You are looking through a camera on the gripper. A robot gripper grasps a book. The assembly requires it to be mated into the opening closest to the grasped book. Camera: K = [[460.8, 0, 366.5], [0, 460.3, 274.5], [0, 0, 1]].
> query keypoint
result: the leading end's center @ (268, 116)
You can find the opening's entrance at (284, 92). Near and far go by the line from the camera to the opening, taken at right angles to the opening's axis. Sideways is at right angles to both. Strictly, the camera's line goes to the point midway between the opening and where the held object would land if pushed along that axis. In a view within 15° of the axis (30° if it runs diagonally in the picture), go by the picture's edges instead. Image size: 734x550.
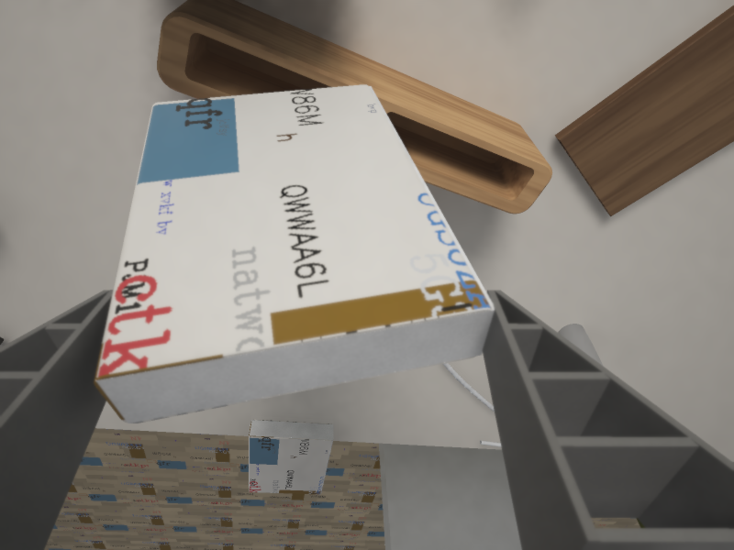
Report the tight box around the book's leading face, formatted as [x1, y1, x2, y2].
[149, 83, 370, 149]
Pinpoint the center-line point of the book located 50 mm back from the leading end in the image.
(279, 184)
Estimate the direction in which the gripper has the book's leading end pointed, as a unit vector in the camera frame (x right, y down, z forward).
[-0.23, -0.69, 0.68]
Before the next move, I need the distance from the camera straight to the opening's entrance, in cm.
23.5 cm
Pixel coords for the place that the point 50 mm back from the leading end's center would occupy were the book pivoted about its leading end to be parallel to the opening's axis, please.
(249, 174)
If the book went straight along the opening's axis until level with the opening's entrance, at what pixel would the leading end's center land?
(276, 90)
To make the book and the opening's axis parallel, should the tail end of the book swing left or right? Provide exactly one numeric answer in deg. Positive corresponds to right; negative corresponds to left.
-12
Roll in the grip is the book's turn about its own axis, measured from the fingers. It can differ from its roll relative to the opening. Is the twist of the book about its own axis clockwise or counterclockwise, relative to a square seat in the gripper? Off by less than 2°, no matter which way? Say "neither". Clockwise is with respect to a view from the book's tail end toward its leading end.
neither
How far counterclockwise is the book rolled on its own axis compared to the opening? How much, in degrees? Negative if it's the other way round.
23
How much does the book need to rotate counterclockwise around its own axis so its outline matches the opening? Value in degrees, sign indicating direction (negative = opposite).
-23
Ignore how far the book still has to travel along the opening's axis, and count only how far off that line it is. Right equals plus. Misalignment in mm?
-3.6 mm
